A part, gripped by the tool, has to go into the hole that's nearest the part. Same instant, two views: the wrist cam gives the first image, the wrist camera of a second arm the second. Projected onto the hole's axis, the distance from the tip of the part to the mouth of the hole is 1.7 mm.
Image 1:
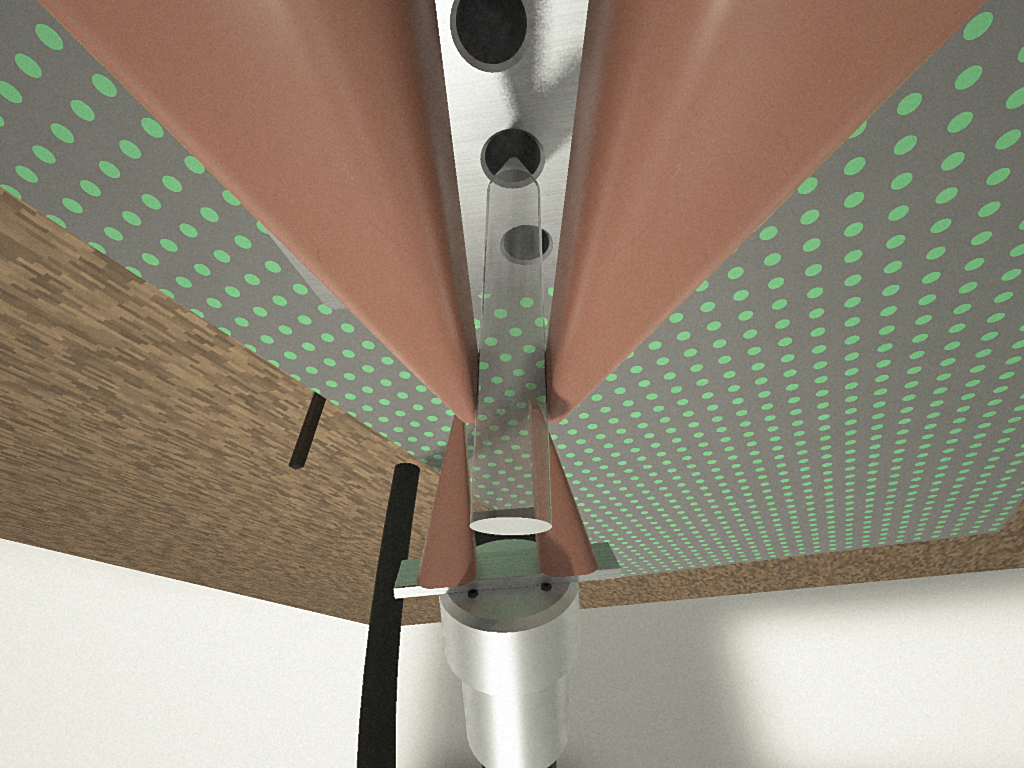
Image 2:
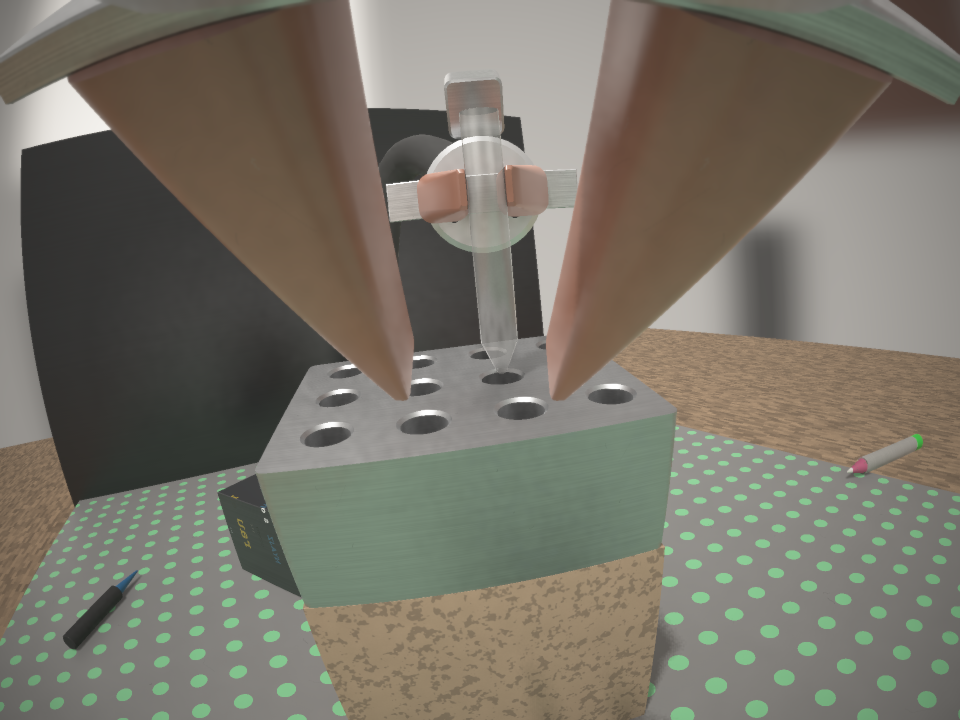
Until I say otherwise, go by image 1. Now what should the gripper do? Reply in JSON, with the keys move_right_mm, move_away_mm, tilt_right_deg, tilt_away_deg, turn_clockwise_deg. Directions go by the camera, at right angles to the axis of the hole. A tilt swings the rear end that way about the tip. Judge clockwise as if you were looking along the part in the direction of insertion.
{"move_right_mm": -0.3, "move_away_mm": 0.3, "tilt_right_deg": 0, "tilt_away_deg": 0, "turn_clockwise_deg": 0}
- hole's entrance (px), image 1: (512, 160)
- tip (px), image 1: (513, 163)
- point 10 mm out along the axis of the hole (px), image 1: (512, 181)
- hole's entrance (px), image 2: (501, 376)
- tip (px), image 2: (502, 371)
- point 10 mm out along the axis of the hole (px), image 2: (499, 353)
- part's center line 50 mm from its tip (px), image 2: (491, 254)
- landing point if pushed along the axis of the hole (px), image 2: (502, 375)
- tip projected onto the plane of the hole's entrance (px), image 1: (513, 159)

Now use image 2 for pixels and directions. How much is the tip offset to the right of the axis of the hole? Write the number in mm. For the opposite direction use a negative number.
0.3
